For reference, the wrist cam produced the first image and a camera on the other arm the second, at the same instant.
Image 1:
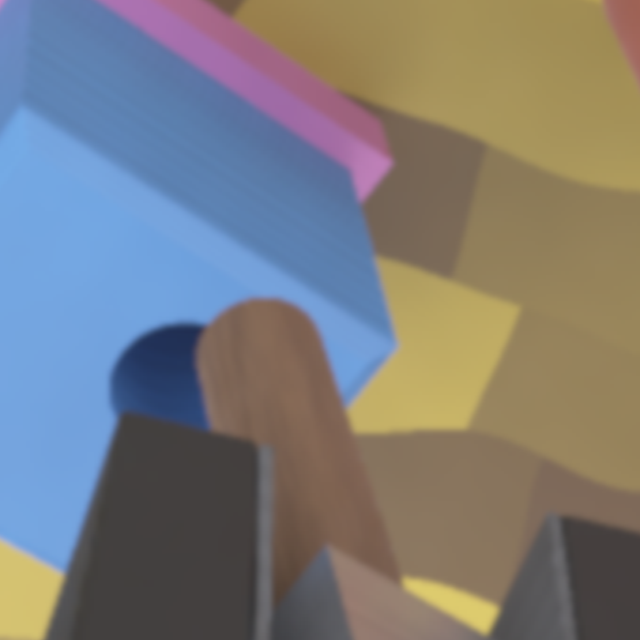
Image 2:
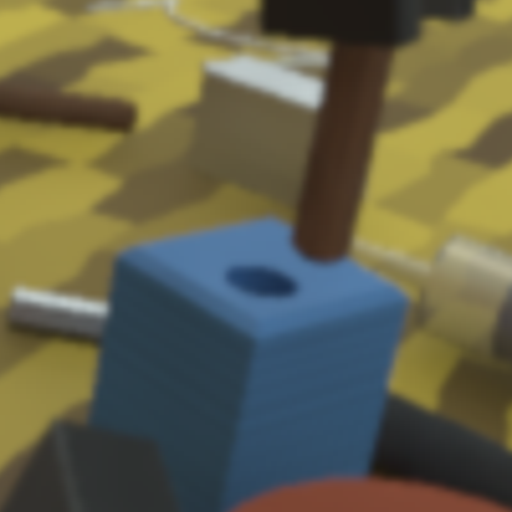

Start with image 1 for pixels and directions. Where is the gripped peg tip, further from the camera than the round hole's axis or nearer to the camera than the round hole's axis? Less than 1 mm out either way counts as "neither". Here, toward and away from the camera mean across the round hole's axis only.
Nearer
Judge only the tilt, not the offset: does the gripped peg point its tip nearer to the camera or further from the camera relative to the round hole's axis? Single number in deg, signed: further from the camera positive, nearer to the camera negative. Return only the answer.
1
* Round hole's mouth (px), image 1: (184, 389)
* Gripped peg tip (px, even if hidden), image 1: (258, 345)
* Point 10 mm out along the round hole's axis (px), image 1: (189, 452)
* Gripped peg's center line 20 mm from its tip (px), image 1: (293, 475)
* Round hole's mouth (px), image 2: (261, 281)
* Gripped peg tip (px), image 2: (318, 255)
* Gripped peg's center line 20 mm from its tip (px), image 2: (344, 133)
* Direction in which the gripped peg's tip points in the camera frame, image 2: [-0.09, 0.88, 0.46]
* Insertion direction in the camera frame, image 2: [-0.09, 0.91, 0.41]
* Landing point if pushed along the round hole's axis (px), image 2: (307, 306)
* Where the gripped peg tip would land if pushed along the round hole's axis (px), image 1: (251, 295)
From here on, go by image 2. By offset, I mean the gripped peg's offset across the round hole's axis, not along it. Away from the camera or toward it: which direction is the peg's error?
Toward the camera.
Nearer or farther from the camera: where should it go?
farther
